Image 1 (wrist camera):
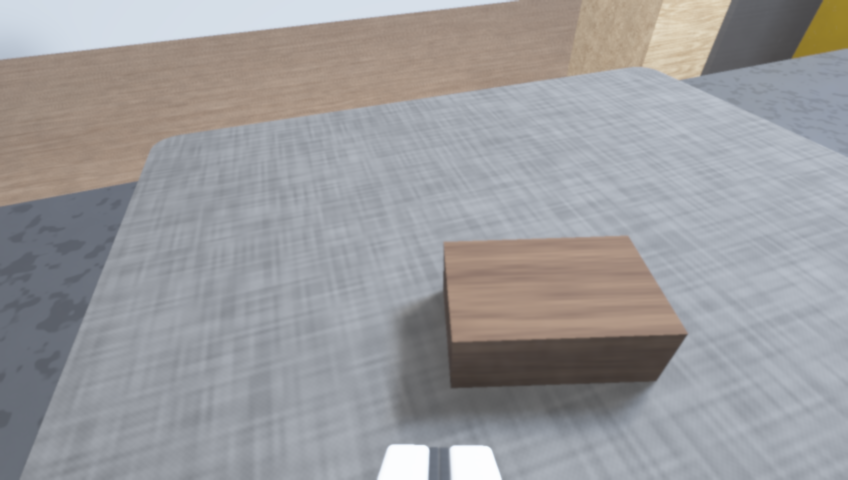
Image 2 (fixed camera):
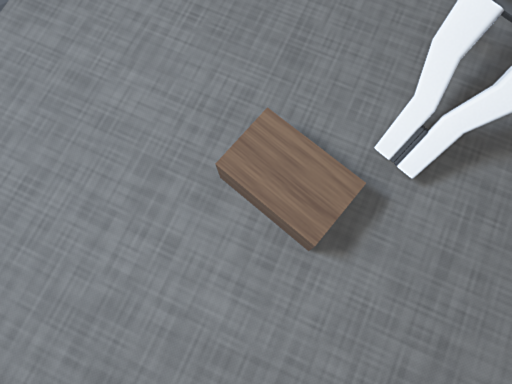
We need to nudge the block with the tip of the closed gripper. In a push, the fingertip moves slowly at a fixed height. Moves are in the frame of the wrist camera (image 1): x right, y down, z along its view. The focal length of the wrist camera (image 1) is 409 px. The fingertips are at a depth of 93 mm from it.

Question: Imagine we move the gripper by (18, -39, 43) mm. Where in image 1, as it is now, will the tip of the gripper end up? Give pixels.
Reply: (488, 284)

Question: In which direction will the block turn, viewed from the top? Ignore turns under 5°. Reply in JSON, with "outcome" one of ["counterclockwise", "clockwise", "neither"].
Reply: {"outcome": "clockwise"}
